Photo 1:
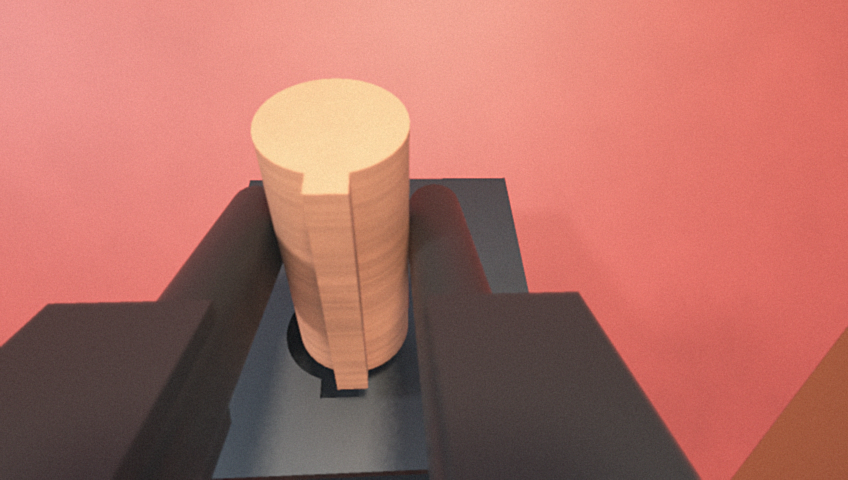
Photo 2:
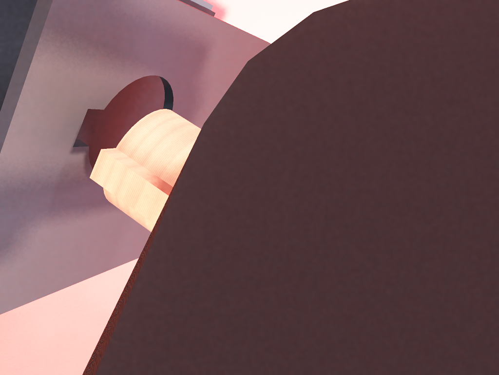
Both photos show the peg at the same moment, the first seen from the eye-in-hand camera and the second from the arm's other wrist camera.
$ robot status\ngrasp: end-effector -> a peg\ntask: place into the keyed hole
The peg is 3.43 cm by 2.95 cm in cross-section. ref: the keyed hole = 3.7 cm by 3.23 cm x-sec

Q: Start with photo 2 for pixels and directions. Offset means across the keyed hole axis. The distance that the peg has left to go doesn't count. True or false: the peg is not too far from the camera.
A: True

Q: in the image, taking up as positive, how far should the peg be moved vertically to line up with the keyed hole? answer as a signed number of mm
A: +5 mm

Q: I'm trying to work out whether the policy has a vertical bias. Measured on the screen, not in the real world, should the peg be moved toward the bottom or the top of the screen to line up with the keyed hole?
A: Top
